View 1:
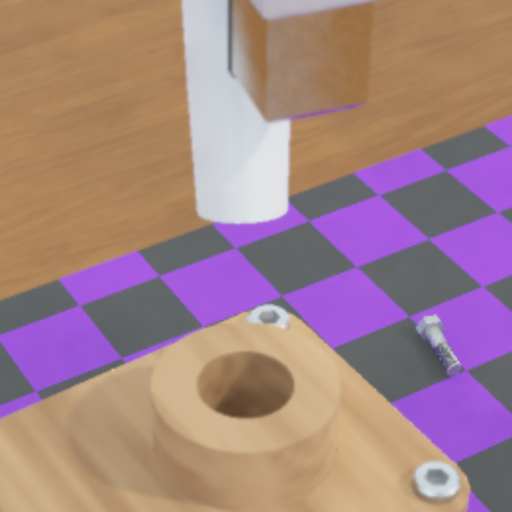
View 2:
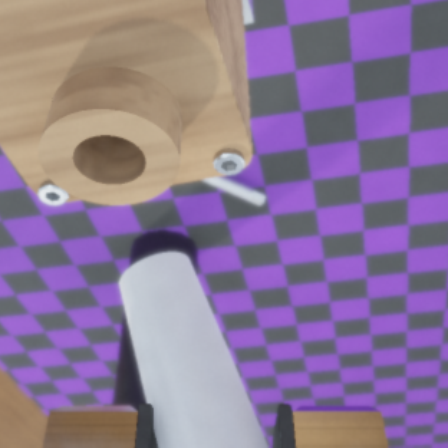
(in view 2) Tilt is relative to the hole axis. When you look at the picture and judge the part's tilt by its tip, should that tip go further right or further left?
The tip should go further right.
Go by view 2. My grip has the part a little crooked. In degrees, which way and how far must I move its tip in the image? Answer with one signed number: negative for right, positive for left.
-21.1°
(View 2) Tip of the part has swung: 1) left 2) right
1
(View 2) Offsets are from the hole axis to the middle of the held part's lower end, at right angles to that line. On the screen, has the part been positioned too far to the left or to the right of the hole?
It has been positioned too far to the right.
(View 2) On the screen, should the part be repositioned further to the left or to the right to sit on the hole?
It should be repositioned further to the left.
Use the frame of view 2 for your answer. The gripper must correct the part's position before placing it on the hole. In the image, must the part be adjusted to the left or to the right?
To the left
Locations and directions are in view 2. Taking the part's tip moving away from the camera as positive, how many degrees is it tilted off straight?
-1.9°
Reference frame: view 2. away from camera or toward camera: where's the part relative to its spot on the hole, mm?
away from camera, 1 mm
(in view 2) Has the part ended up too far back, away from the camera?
Yes
